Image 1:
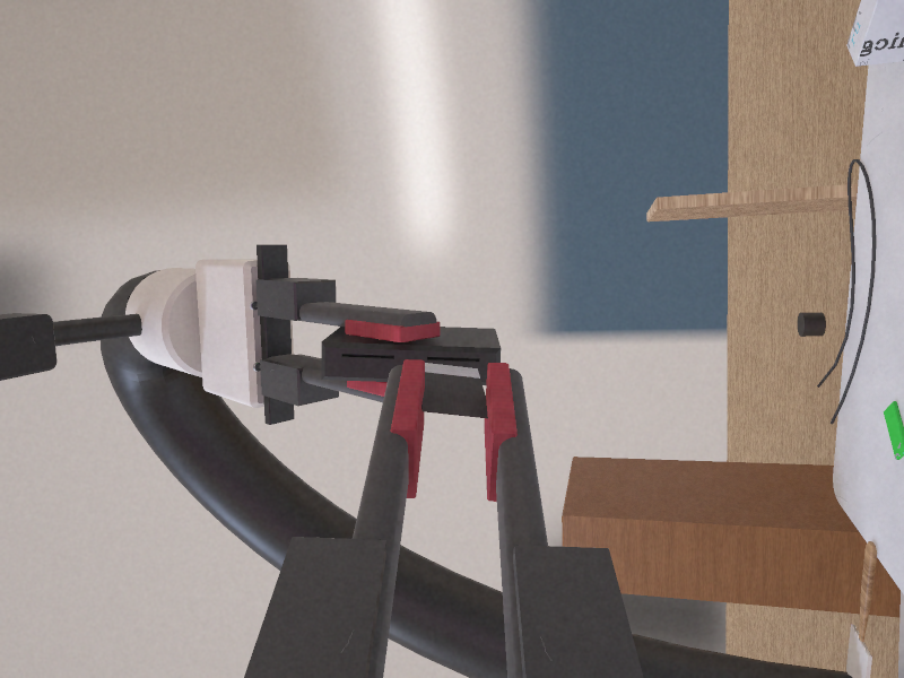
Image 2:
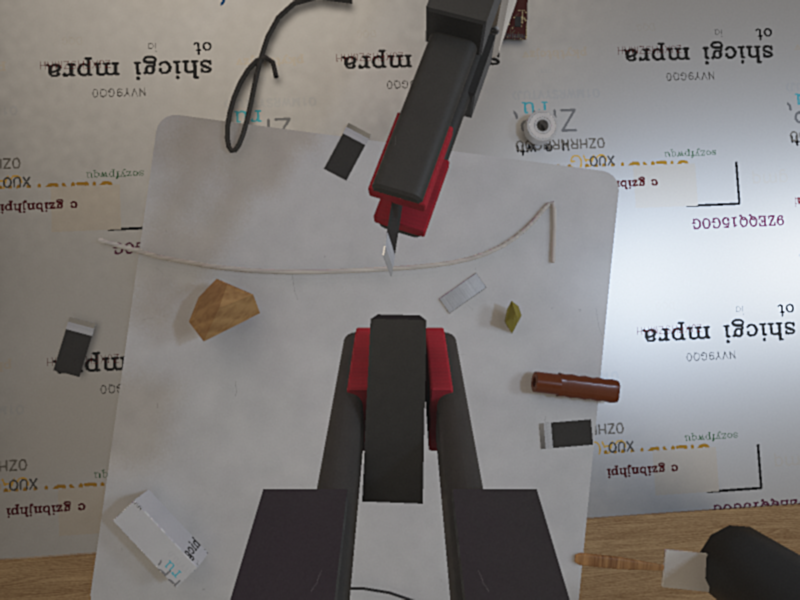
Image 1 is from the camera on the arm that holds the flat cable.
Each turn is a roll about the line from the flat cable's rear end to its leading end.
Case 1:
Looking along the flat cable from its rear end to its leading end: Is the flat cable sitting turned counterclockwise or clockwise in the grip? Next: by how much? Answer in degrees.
clockwise, 6 deg
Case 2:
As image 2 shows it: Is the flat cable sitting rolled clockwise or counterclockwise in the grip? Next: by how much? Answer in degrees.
counterclockwise, 6 deg
